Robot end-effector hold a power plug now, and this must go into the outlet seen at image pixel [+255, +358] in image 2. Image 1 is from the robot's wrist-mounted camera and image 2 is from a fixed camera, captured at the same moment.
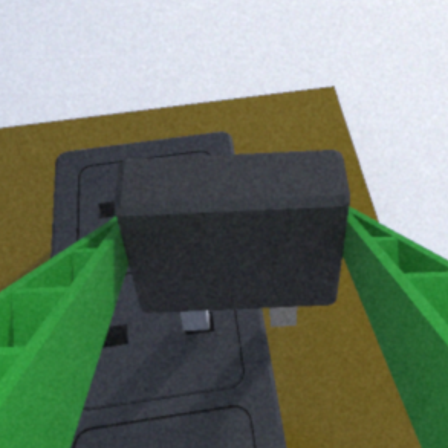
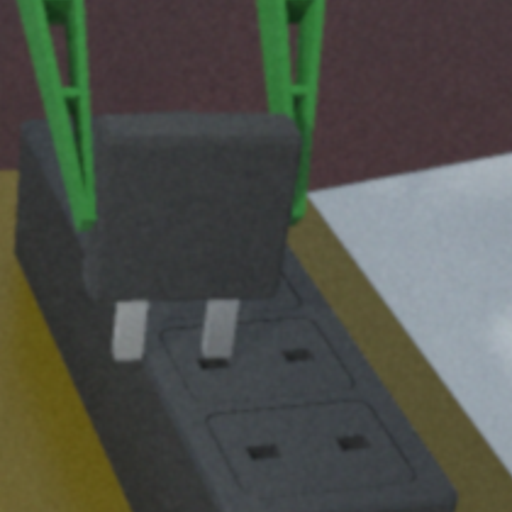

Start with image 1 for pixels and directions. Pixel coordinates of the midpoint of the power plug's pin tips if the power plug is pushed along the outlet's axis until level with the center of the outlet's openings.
(239, 324)
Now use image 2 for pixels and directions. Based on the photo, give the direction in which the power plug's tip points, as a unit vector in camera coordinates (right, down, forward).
[-0.07, 0.81, 0.58]
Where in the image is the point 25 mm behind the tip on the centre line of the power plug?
(182, 266)
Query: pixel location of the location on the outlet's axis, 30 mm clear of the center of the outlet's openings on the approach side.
(271, 252)
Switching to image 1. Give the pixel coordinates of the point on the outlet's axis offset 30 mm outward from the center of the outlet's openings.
(143, 272)
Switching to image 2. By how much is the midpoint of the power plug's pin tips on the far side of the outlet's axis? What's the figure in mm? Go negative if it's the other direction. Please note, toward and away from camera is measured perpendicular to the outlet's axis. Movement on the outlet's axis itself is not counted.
-6.3
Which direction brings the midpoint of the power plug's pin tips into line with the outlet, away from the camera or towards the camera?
away
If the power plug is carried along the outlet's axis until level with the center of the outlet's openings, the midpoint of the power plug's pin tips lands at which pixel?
(170, 362)
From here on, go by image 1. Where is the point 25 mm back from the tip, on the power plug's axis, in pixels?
(236, 271)
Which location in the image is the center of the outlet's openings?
(156, 329)
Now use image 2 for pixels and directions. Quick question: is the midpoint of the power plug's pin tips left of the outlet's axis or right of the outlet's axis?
left
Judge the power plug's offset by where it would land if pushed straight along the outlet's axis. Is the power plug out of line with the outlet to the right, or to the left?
left
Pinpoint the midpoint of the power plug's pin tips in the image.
(171, 355)
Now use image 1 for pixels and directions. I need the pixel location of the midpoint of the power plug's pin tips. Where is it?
(239, 321)
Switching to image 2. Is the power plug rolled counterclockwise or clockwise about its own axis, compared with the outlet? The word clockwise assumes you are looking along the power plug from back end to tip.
clockwise
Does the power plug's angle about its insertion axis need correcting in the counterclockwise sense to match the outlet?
Yes.
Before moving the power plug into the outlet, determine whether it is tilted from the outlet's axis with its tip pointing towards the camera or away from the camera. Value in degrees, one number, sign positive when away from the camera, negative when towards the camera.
+1
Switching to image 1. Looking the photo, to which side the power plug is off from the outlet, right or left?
Right
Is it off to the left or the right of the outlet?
right
